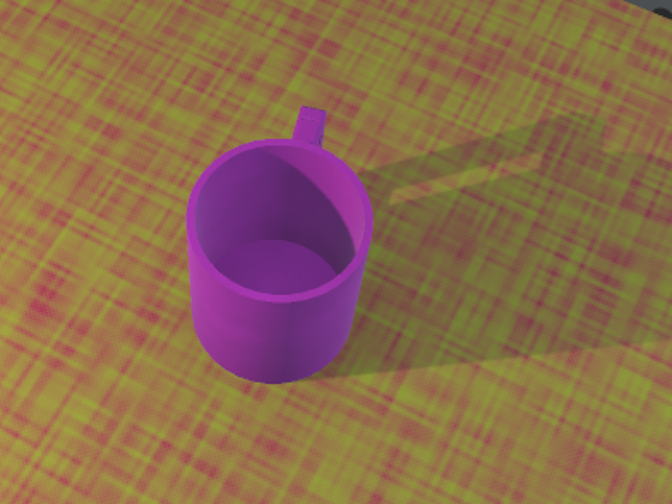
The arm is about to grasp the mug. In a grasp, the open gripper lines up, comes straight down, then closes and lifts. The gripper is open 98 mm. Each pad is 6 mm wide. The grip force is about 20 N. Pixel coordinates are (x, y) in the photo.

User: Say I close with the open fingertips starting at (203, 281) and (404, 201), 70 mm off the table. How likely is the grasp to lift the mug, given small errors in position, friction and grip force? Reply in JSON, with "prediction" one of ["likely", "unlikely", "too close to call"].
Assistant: {"prediction": "too close to call"}
